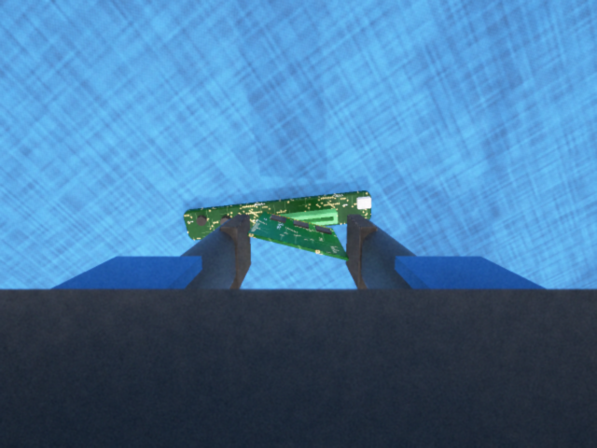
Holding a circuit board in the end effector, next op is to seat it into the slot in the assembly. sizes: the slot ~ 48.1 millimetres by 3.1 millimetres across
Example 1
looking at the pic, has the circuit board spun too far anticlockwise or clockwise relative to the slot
clockwise

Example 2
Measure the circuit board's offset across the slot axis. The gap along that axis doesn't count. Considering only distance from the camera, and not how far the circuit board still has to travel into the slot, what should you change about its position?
Move it farther from the camera

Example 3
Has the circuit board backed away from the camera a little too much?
No

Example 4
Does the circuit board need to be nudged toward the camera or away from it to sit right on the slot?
Away from it

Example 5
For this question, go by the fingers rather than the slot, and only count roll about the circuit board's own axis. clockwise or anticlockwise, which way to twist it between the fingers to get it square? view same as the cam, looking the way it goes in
anticlockwise

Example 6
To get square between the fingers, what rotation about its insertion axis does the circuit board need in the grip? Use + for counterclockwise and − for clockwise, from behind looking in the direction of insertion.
14°

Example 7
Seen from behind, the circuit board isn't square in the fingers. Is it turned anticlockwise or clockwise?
clockwise

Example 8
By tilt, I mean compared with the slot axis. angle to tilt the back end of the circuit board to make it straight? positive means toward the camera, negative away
-16°

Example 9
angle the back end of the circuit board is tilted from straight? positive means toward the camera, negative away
+16°

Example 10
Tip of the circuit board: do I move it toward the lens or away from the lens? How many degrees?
Toward the lens, 16°
